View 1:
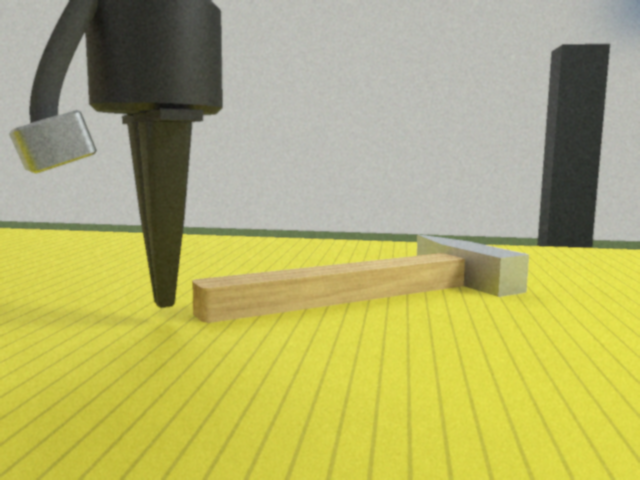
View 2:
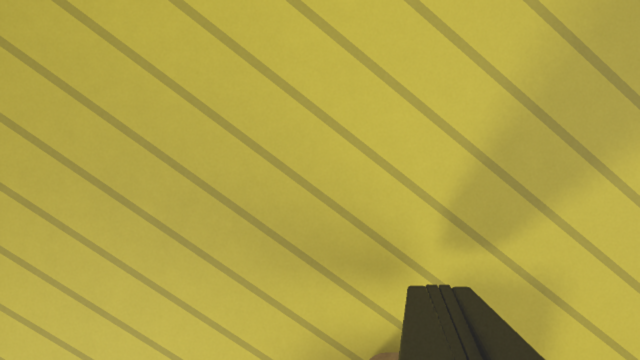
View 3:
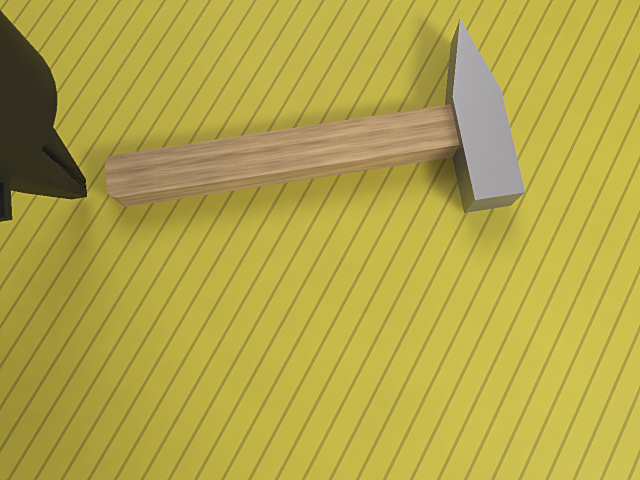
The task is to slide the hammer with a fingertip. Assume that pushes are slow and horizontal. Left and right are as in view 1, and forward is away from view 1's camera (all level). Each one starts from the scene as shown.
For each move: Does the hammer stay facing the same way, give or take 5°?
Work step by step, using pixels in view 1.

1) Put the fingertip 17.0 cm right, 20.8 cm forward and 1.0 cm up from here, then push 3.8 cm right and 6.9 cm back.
Center of mass: (457, 266)
Path: (392, 239) to (447, 253)
Looking along the push, its line passes 0.8 cm left of the center of mass.
Pushing on the left turns it clockwise.
Answer: No

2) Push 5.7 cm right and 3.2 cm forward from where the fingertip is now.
Center of mass: (457, 266)
Path: (164, 305) to (259, 293)
Looking along the push, its line passes 0.3 cm left of the center of mass.
That leaves almost no lever to turn it.
Answer: Yes

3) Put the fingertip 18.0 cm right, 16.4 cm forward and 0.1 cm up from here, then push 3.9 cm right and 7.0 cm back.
Center of mass: (457, 266)
Path: (409, 257) to (471, 275)
Looking along the push, its line passes 0.5 cm right of the center of mass.
Pushing on the right turns it counterclockwise.
Answer: No

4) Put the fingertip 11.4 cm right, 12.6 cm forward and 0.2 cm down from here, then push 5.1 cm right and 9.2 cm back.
Center of mass: (457, 266)
Path: (337, 268) to (415, 296)
Looking along the push, its line passes 8.1 cm right of the center of mass.
Pushing on the right turns it counterclockwise.
Answer: No

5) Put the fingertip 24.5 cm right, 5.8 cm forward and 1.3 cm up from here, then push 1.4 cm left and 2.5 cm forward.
Center of mass: (457, 266)
Path: (520, 270) to (492, 263)
The line of the push goes through the center of mass.
That leaves almost no lever to turn it.
Answer: Yes
